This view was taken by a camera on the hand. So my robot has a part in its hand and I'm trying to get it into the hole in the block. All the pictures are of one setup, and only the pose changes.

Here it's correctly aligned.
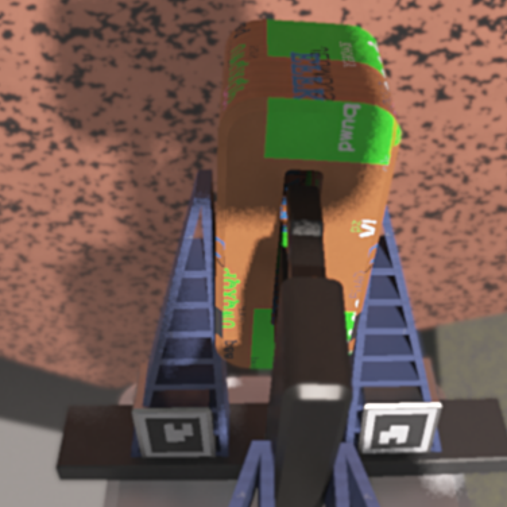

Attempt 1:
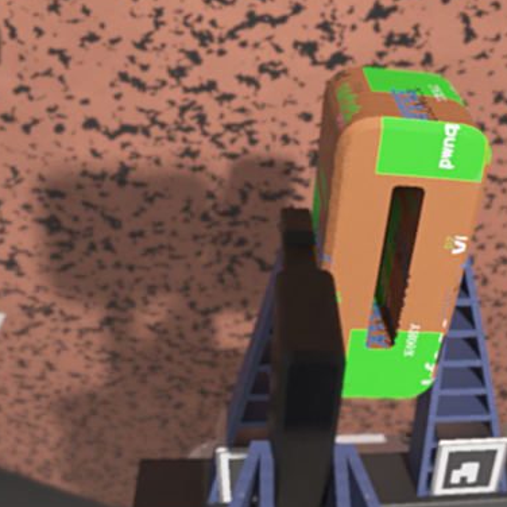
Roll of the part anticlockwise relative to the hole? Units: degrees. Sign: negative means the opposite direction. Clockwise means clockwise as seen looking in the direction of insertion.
1
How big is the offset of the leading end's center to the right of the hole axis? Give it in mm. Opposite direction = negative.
-17.5
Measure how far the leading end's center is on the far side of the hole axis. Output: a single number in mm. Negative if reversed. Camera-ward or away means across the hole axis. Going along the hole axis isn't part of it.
-5.1
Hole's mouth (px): (393, 273)
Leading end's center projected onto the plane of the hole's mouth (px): (289, 266)

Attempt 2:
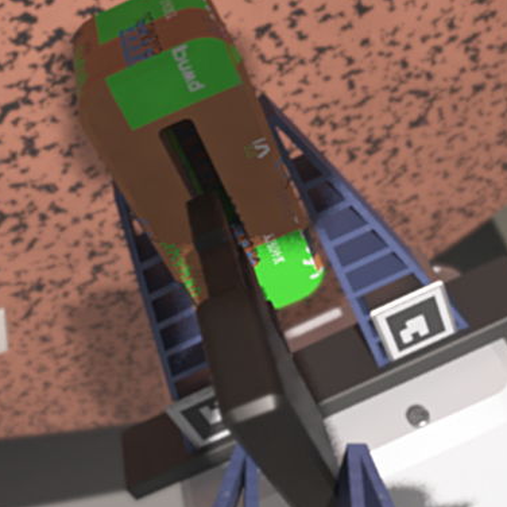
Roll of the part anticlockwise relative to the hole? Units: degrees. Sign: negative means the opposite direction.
1
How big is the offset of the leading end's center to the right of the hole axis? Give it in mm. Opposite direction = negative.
0.4
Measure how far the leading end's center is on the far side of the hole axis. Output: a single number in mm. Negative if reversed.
3.0
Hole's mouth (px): (213, 203)
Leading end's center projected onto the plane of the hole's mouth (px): (219, 216)

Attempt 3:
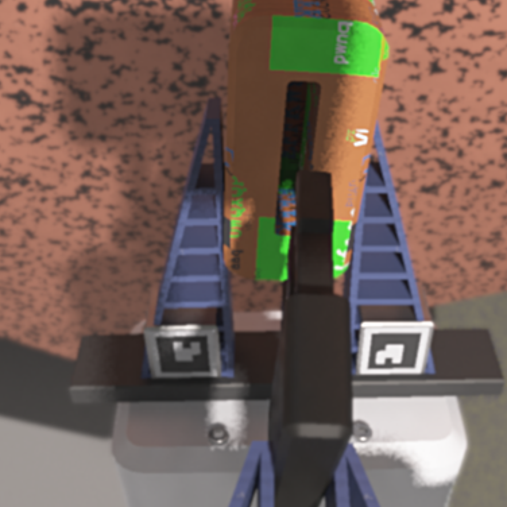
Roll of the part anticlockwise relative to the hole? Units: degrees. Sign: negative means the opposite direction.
0
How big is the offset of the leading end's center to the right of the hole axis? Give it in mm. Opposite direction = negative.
0.7
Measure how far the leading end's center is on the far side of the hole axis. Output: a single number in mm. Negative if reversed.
-4.1
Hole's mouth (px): (295, 164)
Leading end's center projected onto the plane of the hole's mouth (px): (298, 146)

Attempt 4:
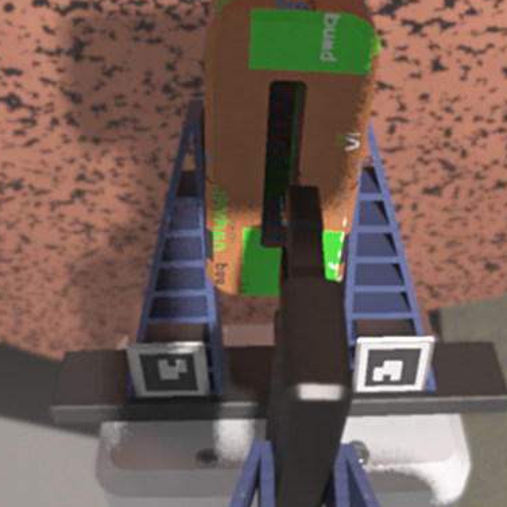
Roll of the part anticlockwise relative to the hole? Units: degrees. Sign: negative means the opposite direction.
-1
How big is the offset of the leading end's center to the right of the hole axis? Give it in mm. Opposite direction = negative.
1.5
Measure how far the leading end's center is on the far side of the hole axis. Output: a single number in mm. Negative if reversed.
7.8
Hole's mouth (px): (281, 171)
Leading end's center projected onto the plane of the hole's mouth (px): (292, 207)

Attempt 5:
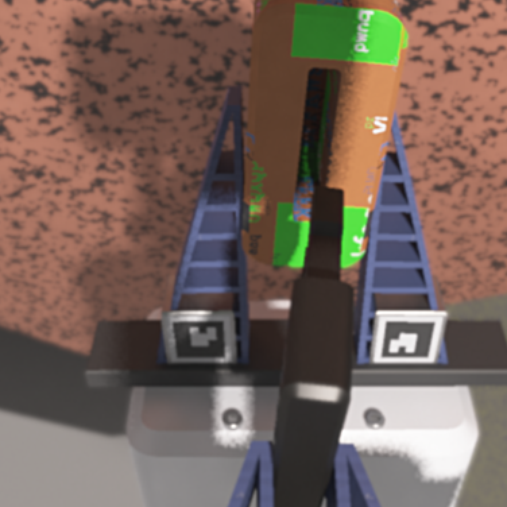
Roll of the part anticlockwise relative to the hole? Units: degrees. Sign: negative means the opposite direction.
0
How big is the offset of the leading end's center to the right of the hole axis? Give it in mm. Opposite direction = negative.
-0.5
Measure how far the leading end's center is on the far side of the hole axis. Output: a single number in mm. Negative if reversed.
2.6
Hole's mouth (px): (315, 150)
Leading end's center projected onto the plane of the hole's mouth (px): (312, 162)

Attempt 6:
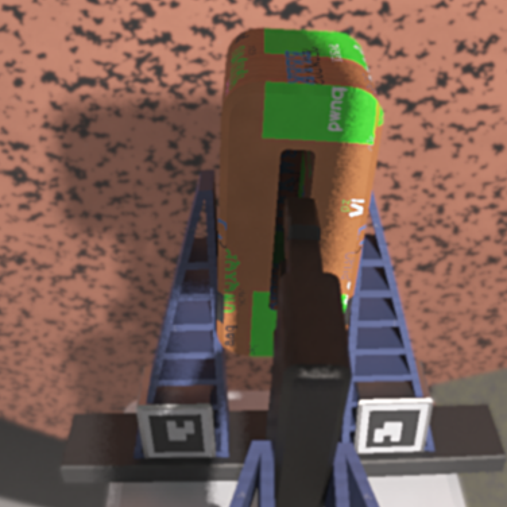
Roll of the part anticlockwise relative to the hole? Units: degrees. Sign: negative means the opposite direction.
0
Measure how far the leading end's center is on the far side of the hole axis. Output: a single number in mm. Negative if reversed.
-0.2
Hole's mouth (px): (290, 236)
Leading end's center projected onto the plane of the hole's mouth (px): (290, 235)

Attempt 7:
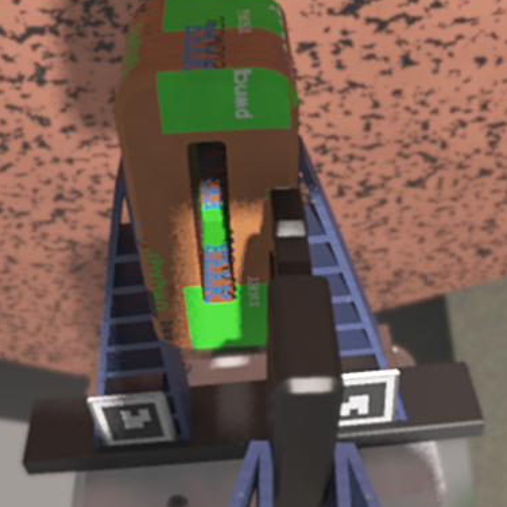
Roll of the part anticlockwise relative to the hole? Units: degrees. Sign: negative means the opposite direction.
-1
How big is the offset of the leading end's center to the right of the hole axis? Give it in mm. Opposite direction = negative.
10.7
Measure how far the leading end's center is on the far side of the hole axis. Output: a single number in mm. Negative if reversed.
5.3
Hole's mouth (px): (213, 230)
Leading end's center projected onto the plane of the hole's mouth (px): (282, 251)
